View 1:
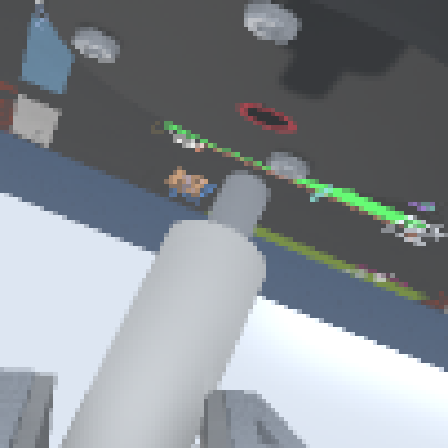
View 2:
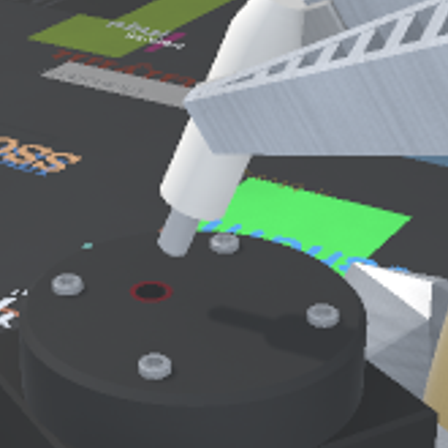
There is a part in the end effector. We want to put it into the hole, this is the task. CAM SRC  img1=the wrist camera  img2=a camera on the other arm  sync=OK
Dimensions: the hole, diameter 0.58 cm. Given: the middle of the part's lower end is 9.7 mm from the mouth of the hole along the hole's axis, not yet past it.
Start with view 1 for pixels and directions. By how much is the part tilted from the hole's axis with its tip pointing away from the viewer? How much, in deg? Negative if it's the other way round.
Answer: 21
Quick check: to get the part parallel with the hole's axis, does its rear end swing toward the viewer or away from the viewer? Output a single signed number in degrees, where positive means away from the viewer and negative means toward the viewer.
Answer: 21
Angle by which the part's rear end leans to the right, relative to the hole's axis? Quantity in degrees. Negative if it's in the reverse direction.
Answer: -4
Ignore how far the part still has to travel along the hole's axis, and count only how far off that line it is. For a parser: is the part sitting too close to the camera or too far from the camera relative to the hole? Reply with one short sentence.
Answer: It is too close to the camera.
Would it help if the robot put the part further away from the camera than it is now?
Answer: Yes
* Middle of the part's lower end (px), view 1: (249, 182)
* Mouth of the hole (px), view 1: (267, 117)
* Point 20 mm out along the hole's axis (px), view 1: (212, 266)
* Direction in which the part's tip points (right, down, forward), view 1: [0.34, -0.71, 0.61]
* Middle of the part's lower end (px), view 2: (170, 250)
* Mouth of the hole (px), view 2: (151, 291)
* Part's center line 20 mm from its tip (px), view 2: (211, 157)
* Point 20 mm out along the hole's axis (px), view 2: (150, 192)
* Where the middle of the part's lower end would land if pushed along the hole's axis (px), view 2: (170, 297)
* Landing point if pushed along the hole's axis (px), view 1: (276, 110)
